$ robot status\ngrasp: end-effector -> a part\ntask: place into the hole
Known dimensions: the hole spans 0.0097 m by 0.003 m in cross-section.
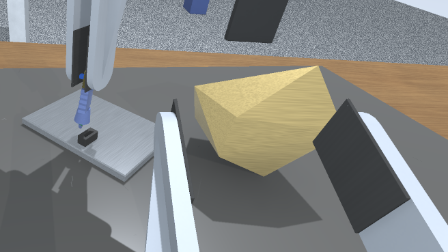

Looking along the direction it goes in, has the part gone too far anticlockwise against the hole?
Yes
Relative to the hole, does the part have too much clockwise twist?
No.
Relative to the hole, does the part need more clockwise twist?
Yes.
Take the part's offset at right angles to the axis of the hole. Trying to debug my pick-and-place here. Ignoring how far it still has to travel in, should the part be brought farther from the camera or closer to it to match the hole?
Closer
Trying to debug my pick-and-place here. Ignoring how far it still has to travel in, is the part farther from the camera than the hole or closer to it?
Farther
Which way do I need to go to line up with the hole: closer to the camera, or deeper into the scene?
Closer to the camera.
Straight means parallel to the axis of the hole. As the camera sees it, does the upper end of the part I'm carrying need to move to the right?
No
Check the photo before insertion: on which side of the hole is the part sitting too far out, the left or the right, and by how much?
The left, 5.5 mm
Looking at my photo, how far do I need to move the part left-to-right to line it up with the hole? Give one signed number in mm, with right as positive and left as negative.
+5.5 mm
